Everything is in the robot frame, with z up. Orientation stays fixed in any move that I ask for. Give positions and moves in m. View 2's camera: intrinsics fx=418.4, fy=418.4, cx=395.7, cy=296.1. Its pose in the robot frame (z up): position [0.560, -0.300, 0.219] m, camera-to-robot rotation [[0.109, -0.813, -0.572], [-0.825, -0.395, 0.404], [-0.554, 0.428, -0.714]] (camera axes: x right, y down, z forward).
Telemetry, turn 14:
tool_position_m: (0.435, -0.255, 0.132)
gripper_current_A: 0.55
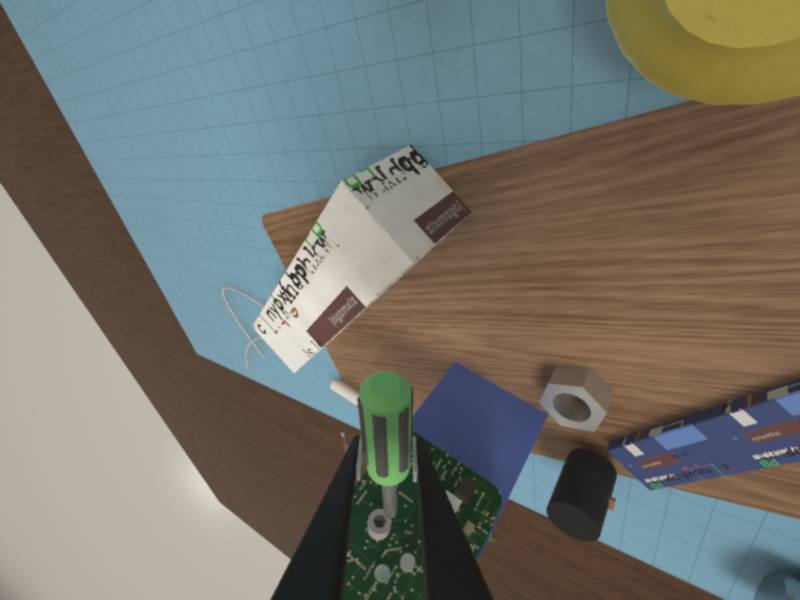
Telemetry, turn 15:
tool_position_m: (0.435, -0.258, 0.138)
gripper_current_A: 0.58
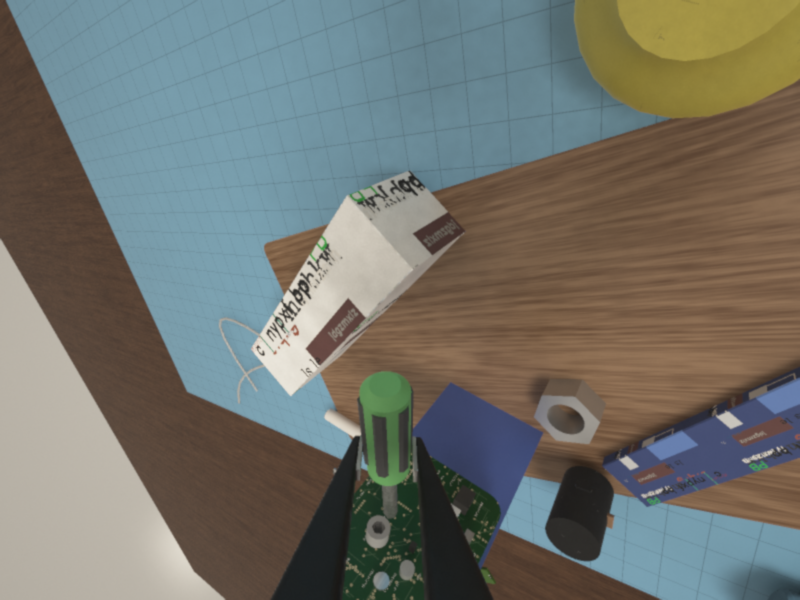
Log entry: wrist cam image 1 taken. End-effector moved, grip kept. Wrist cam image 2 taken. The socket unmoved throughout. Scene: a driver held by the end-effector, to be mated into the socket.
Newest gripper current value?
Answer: 0.58 A
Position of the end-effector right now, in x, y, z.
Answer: (0.435, -0.258, 0.138)
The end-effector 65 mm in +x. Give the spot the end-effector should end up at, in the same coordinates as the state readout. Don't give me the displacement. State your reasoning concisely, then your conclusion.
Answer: Now at (0.435, -0.258, 0.138)
Move by (0.065, 0.000, 0.000)
x: 0.435 + 0.065 = 0.500
y: -0.258 + 0.000 = -0.258
z: 0.138 + 0.000 = 0.138
Answer: (0.500, -0.258, 0.138)
